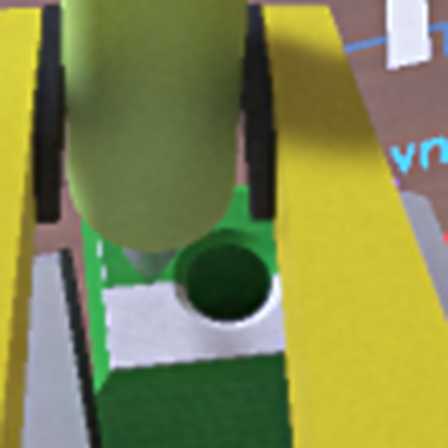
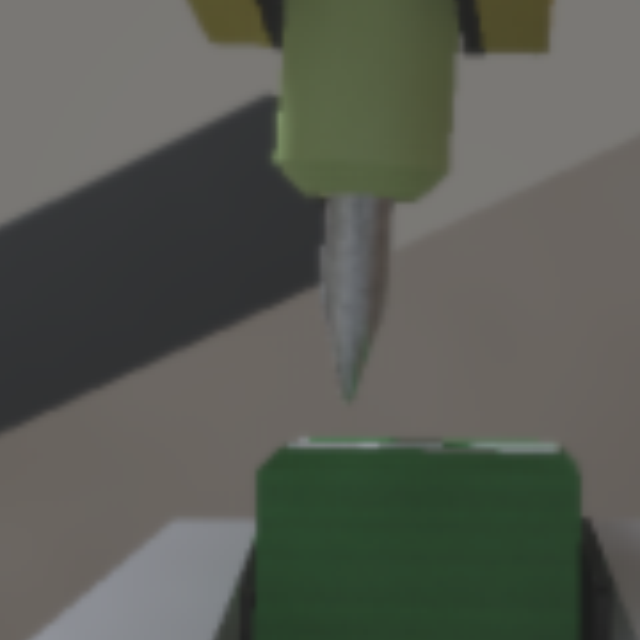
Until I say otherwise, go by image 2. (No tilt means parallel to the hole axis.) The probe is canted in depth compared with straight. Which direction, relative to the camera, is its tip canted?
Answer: Away from the camera
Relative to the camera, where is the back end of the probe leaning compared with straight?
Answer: Toward the camera
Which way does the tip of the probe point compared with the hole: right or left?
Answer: Left
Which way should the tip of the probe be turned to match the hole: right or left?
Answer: Right
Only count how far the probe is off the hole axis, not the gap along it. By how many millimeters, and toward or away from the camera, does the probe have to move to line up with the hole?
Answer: 0.8 mm away from the camera.
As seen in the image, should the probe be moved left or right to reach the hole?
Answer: Right
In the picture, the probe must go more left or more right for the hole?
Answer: More right
